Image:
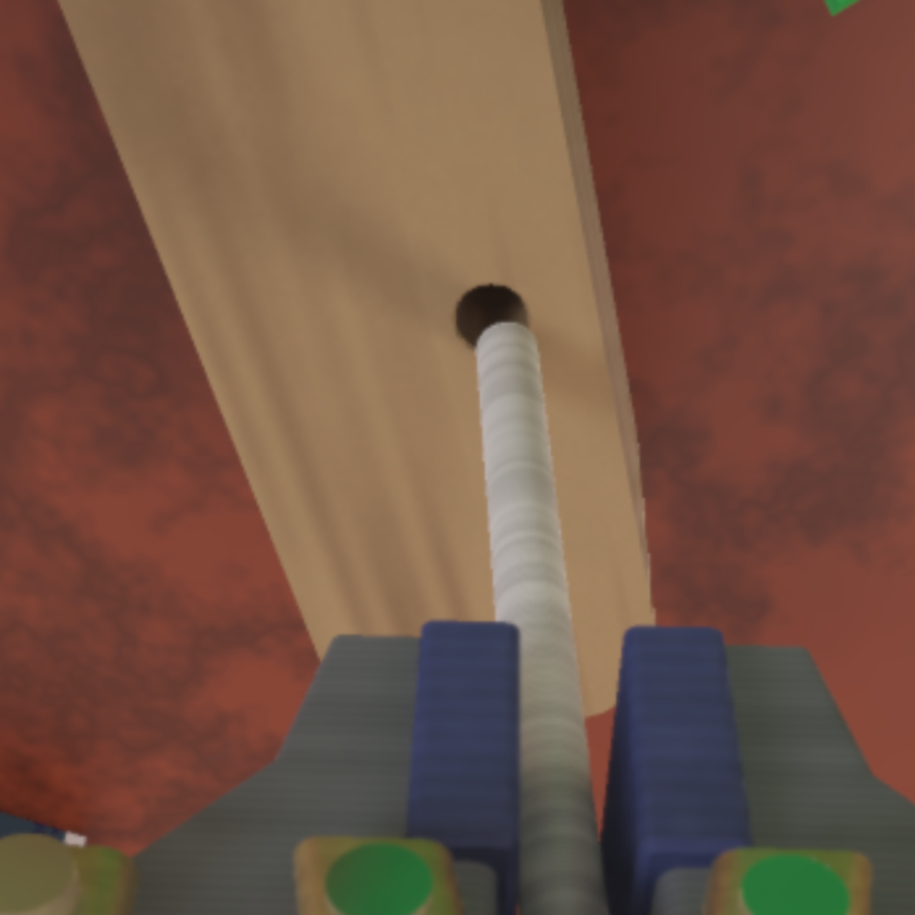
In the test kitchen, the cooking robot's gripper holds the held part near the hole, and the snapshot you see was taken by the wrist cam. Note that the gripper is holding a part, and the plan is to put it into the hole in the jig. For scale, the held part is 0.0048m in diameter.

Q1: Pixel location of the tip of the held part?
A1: (506, 350)
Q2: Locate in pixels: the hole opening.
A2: (491, 319)
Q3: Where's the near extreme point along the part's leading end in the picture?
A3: (507, 322)
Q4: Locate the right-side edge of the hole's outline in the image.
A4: (527, 319)
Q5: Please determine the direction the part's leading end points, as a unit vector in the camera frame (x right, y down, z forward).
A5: [-0.03, -0.74, 0.67]
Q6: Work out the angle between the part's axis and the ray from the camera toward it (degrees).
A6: 30.8°
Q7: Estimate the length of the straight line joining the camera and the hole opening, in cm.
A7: 12.4 cm
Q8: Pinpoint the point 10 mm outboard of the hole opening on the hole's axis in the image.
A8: (489, 386)
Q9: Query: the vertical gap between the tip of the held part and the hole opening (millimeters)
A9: 1.2 mm
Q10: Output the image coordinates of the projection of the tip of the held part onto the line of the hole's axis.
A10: (491, 327)
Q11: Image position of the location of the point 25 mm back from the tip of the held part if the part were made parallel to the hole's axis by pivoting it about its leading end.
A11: (504, 539)
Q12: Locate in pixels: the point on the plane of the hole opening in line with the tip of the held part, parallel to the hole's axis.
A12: (506, 342)
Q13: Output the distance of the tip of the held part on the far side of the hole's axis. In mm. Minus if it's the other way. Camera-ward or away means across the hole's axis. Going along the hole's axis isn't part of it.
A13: +2.0
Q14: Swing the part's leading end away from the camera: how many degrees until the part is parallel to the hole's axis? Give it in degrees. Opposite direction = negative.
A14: +1.5
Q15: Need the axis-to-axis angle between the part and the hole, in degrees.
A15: 3.8°
